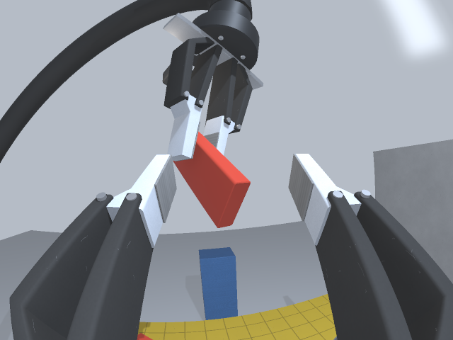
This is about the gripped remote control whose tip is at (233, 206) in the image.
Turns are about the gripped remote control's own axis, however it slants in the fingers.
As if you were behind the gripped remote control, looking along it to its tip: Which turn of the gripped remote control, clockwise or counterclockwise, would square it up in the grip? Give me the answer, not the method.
Counterclockwise
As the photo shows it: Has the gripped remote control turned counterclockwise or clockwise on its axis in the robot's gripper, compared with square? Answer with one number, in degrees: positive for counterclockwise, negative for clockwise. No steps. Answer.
20
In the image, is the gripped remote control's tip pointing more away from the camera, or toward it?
Toward
